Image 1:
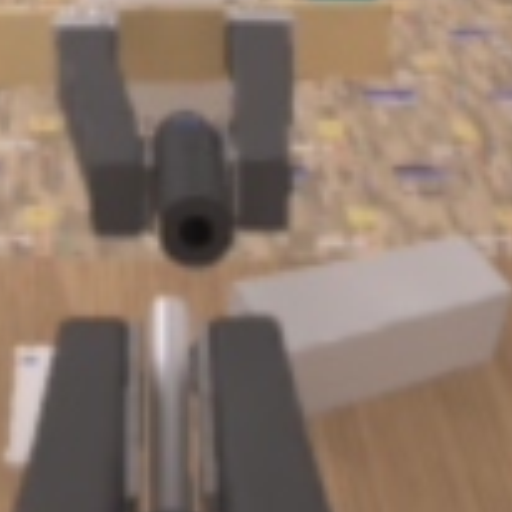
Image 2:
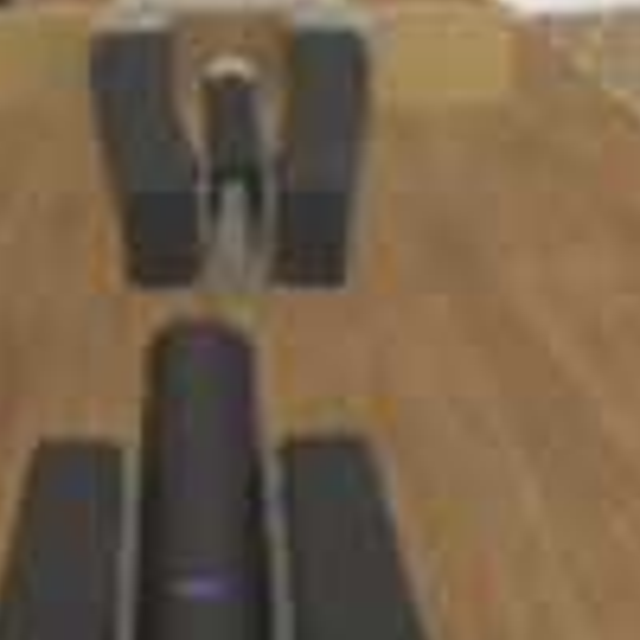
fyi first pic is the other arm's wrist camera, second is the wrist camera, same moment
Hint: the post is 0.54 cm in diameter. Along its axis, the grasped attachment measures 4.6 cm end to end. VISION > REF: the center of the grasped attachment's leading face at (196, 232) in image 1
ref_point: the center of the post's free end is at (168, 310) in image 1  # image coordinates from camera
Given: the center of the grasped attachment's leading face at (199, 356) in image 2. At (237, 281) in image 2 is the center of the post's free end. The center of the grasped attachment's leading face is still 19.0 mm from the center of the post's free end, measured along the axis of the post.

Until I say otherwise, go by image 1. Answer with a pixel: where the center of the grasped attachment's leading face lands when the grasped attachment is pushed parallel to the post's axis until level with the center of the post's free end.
(200, 320)

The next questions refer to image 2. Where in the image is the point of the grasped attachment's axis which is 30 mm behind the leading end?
(202, 562)

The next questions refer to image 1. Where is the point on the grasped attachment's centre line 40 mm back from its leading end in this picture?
(186, 152)

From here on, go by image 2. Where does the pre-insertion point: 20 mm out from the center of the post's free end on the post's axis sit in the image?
(239, 343)

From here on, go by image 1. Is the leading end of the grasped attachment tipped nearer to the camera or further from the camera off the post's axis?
Nearer

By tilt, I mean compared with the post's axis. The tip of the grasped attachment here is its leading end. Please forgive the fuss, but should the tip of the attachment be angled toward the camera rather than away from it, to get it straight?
No

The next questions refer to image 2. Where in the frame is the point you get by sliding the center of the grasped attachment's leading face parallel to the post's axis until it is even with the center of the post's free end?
(201, 297)

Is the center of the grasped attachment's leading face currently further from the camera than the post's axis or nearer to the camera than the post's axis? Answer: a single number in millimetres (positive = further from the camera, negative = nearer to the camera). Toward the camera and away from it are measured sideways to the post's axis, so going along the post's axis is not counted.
2.0

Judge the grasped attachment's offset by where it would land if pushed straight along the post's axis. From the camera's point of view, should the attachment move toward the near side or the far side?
Toward the near side.

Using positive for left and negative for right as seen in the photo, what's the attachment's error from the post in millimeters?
+4.5 mm

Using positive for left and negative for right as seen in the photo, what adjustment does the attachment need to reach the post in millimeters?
-4.5 mm
